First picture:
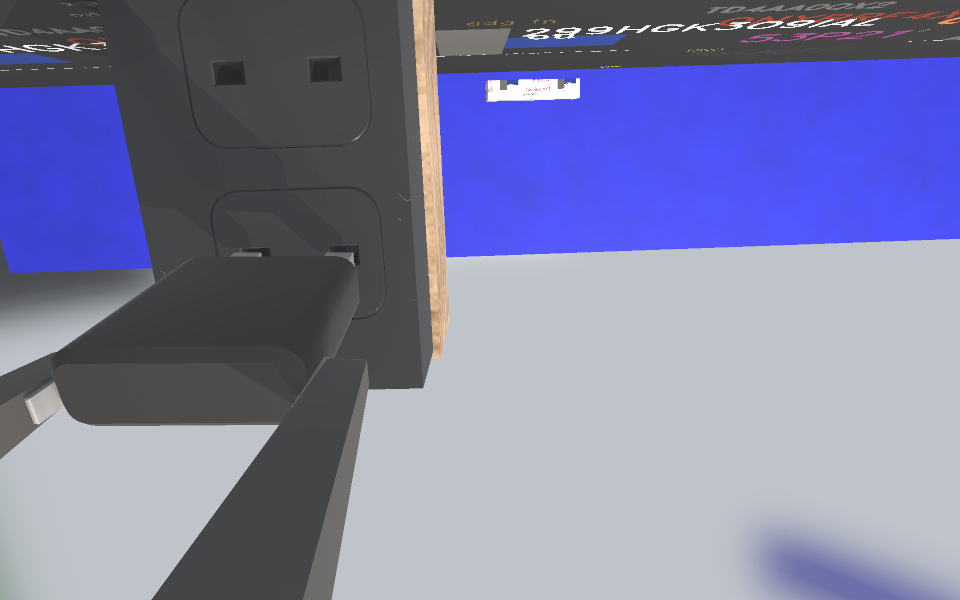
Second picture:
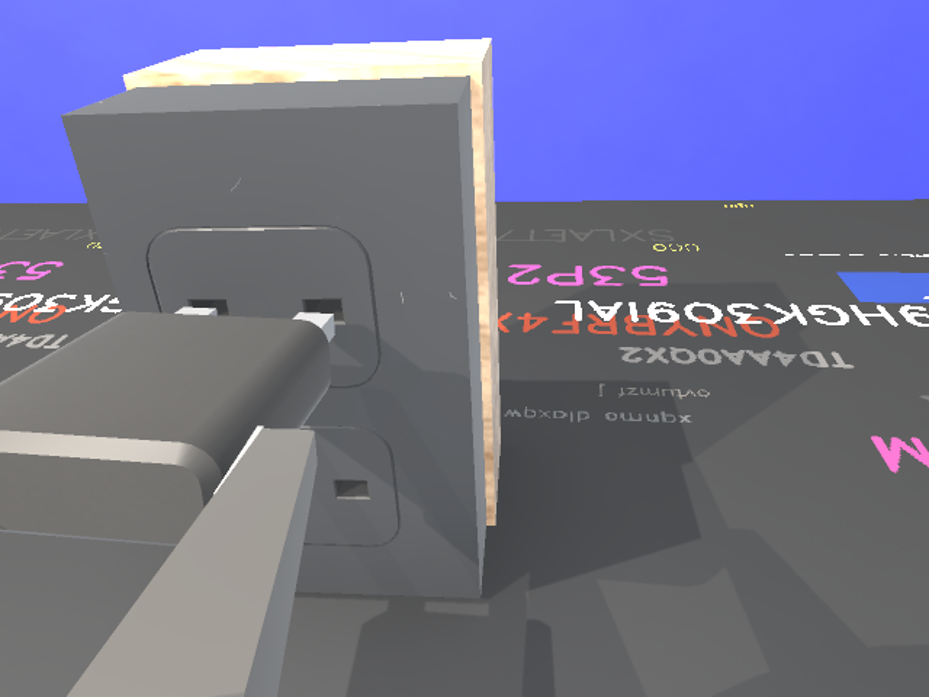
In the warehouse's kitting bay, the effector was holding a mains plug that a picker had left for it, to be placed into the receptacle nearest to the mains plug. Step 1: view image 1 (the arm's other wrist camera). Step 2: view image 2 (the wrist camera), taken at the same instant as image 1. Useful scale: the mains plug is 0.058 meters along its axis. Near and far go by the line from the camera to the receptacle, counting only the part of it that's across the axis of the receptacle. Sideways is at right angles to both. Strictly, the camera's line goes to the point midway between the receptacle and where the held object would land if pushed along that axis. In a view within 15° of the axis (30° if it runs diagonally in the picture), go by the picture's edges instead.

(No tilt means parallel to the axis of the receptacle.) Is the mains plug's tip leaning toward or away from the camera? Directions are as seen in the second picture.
It's leaning away from the camera.
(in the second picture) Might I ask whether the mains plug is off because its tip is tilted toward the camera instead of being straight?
No
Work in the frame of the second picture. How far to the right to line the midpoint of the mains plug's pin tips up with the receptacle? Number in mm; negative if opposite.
0.2
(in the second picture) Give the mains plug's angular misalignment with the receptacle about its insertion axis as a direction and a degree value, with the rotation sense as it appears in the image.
clockwise 2 deg
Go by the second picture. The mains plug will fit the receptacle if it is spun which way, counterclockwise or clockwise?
counterclockwise
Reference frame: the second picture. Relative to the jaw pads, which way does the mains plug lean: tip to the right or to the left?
right
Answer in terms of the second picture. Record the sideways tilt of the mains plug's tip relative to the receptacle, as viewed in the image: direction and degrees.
Right, 6°
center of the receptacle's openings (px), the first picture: [299, 256]
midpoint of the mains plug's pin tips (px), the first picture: [295, 259]
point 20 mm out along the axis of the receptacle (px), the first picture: [267, 275]
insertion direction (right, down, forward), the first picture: [0.02, -0.28, 0.96]
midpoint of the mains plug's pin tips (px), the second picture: [259, 319]
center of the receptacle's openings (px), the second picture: [266, 312]
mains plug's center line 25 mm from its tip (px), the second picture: [196, 375]
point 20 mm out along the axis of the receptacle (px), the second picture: [227, 367]
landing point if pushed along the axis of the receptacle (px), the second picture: [265, 311]
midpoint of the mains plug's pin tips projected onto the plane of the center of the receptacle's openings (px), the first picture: [300, 256]
